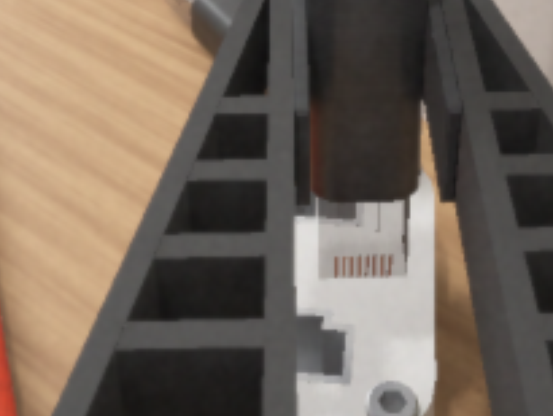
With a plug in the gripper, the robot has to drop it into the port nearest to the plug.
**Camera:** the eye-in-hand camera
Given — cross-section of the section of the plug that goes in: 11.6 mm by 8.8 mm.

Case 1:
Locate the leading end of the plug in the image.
[361, 261]

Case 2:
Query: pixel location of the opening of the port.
[299, 349]

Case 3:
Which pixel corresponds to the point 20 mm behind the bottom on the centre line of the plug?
[362, 139]

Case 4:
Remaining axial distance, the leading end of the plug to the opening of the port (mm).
12.3 mm

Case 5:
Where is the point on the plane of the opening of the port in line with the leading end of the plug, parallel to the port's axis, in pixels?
[359, 325]

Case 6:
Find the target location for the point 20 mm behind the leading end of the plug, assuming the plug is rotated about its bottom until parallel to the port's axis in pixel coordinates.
[363, 145]

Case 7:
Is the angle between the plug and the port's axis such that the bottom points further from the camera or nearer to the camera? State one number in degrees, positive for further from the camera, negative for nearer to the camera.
-3

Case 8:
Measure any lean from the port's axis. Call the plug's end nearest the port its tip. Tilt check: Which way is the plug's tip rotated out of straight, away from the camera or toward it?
The tip is rotated 3° toward the camera.

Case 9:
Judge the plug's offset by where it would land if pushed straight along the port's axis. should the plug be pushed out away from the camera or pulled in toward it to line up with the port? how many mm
pulled in toward the camera, 4.1 mm

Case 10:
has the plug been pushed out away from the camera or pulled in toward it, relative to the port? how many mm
pushed out away from the camera, 4.1 mm

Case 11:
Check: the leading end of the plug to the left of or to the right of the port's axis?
right

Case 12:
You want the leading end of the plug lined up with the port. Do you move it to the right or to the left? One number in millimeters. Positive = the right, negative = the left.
-8.3
